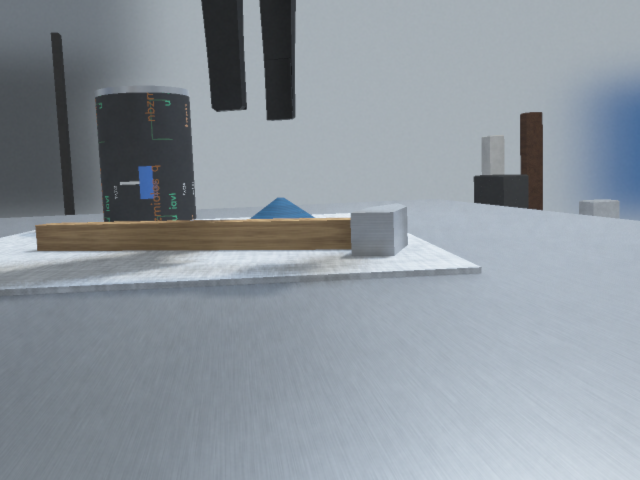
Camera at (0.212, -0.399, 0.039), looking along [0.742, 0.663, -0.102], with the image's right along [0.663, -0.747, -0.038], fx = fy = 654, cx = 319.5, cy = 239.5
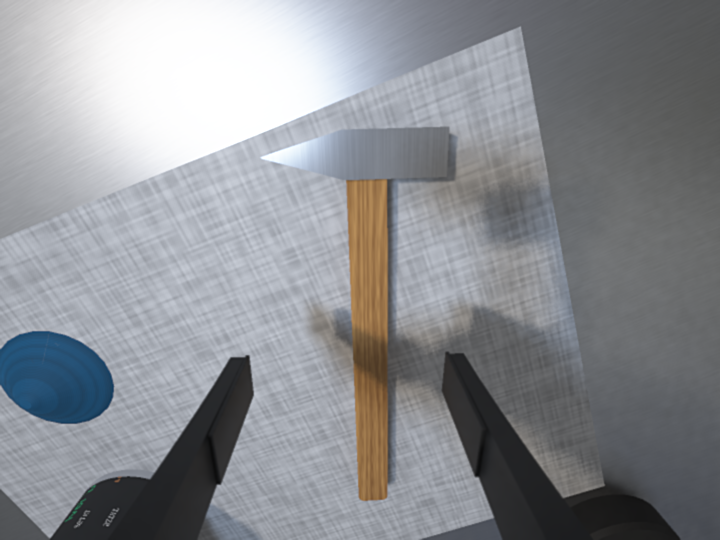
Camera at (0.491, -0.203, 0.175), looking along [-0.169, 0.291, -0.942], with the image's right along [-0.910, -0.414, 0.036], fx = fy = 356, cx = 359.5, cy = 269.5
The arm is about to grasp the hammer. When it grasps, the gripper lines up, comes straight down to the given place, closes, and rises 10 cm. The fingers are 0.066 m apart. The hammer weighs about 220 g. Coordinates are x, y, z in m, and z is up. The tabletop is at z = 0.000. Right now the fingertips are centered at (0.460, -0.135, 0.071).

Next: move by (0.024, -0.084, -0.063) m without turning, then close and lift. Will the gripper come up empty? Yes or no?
Yes

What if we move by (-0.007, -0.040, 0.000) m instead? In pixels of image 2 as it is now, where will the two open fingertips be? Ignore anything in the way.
(313, 283) and (520, 281)

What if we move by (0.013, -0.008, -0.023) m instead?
(241, 312) and (410, 310)

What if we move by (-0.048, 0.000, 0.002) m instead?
(378, 421) and (557, 417)

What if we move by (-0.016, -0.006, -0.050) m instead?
(315, 313) and (452, 311)
